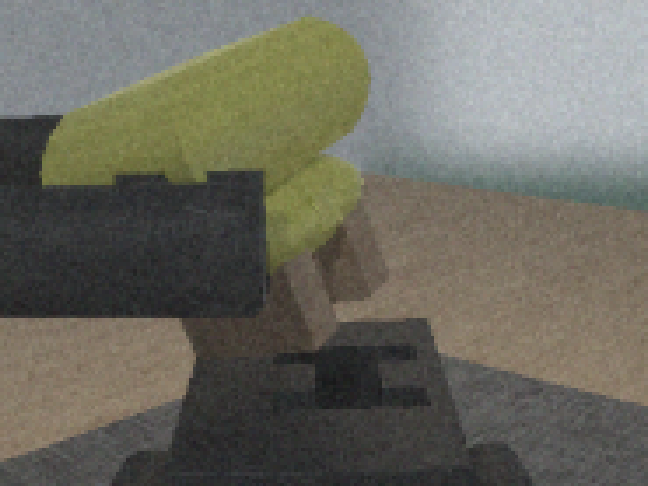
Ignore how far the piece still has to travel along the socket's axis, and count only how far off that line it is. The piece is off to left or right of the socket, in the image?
Left
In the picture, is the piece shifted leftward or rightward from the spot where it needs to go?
It's shifted leftward.
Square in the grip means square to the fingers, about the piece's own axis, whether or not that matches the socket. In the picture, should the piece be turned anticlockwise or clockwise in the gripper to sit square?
anticlockwise
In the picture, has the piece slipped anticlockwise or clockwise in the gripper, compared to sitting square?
clockwise
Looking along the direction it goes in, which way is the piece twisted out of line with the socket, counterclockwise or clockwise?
It's twisted 31.8° clockwise out of line.
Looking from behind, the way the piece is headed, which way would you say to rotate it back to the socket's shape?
Counterclockwise.
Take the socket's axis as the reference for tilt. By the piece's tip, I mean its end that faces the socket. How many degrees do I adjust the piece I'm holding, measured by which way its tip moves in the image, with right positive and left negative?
-19.1°
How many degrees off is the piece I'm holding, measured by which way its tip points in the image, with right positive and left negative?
19.1°
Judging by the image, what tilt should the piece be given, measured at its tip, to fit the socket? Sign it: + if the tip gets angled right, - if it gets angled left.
-19.1°
